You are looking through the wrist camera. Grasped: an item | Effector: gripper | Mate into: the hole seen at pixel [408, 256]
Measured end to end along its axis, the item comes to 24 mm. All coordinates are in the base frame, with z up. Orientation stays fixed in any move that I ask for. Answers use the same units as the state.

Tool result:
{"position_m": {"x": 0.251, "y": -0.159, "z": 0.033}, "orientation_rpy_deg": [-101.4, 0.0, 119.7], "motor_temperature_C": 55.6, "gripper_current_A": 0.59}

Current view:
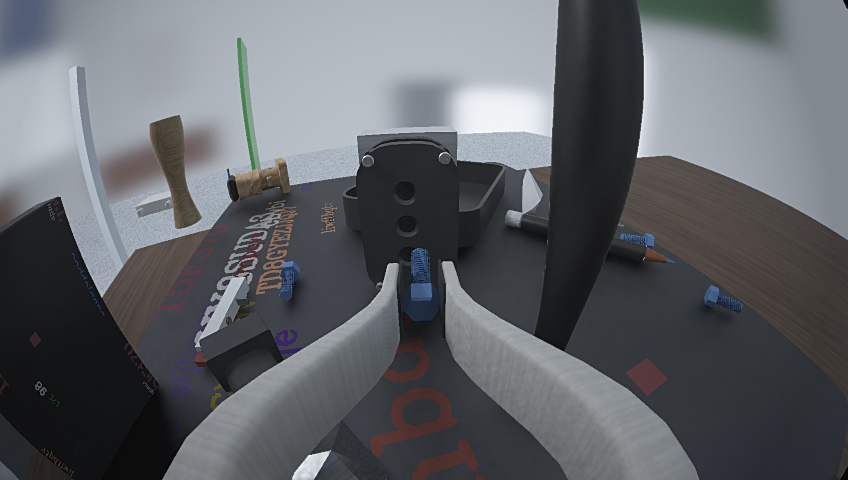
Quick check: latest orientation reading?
[-101.4, 0.0, 119.7]
